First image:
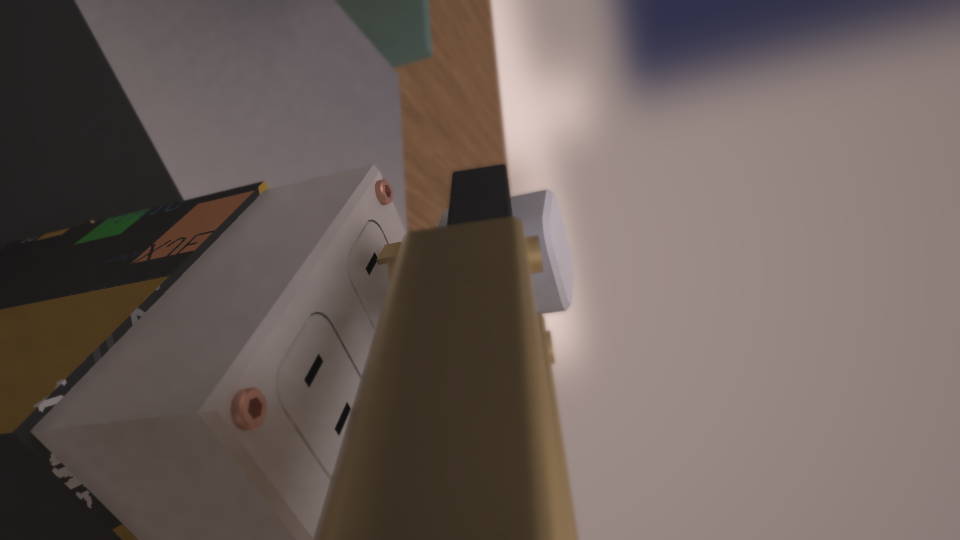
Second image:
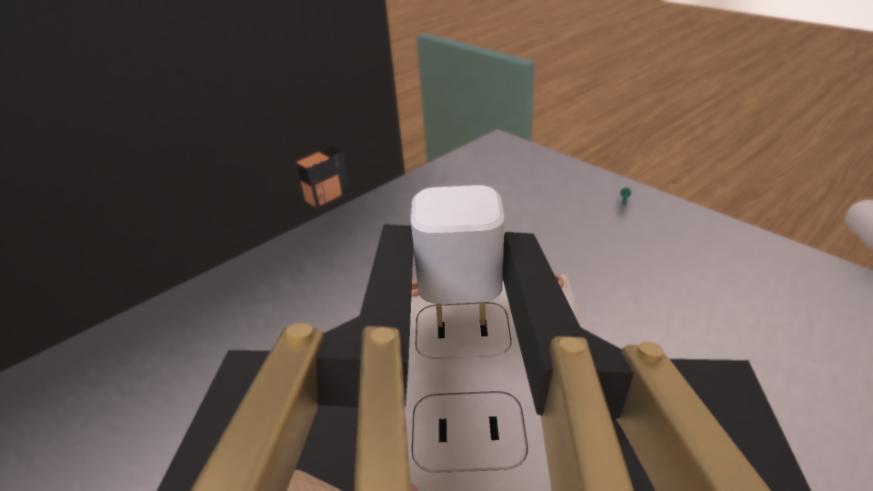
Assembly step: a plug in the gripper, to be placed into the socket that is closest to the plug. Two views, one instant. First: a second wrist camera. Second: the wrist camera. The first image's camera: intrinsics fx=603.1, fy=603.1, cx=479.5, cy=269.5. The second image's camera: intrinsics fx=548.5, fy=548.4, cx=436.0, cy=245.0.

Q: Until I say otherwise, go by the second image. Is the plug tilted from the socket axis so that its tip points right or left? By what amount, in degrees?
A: 0°

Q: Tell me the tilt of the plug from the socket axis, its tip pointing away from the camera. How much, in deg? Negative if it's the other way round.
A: 0

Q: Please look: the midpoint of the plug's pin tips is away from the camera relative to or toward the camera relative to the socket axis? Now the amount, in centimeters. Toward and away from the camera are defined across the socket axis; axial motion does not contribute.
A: 0.3 cm away

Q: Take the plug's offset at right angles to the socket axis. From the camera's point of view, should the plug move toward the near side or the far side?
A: Toward the near side.
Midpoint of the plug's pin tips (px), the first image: (390, 277)
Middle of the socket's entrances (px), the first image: (382, 285)
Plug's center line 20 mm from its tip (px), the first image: (470, 263)
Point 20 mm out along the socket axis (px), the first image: (463, 272)
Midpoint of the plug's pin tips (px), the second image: (461, 319)
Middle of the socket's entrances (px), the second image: (462, 329)
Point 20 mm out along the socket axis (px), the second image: (460, 278)
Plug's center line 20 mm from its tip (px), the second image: (459, 268)
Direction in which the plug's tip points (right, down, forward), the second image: [0.05, 0.80, 0.60]
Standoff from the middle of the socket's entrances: 0.1 cm
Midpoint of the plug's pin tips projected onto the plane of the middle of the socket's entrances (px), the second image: (461, 322)
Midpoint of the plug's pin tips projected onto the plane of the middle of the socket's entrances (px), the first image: (385, 278)
